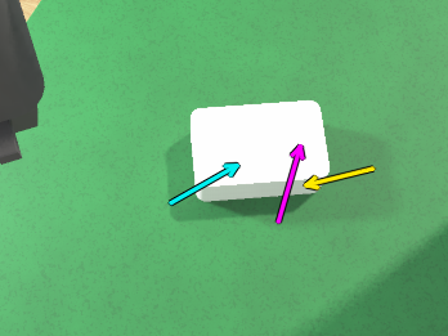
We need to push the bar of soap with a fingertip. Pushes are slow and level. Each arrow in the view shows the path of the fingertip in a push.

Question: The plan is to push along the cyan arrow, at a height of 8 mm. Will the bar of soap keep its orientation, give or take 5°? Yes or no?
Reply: Yes
